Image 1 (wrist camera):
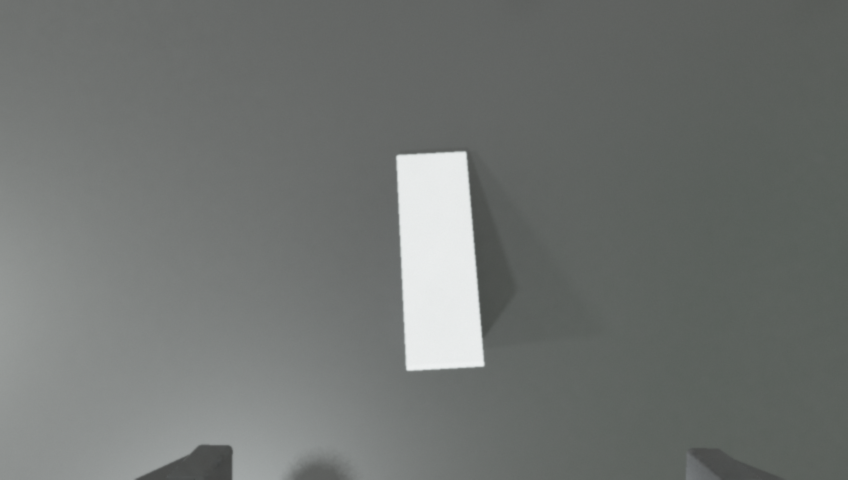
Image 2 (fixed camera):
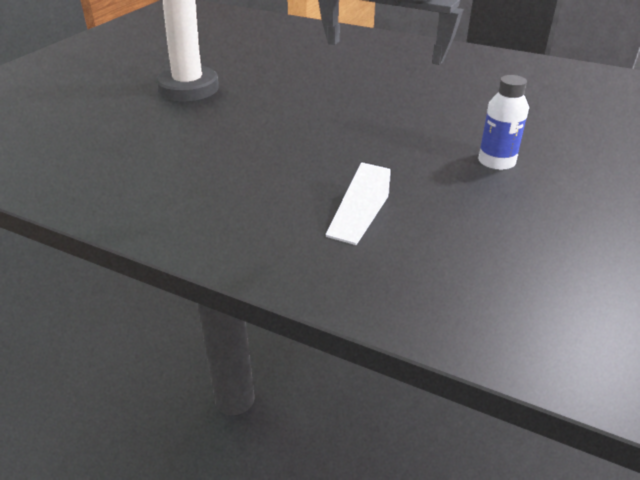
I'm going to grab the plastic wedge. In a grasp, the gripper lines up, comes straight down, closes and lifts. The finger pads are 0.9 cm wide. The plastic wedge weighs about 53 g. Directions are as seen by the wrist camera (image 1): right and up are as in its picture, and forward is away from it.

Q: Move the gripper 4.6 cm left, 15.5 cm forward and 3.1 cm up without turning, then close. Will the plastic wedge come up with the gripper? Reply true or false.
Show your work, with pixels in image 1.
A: Open fingertips: (237, 280) and (446, 282)
Their height above the table: 0.6 cm
Way in: a finger hits the plastic wedge at (463, 299).
Answer: false

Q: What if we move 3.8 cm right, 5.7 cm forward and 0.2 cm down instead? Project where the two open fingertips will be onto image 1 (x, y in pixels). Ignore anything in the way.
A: (412, 408) and (727, 410)

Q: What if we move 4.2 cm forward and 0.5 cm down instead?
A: (279, 433) and (621, 436)
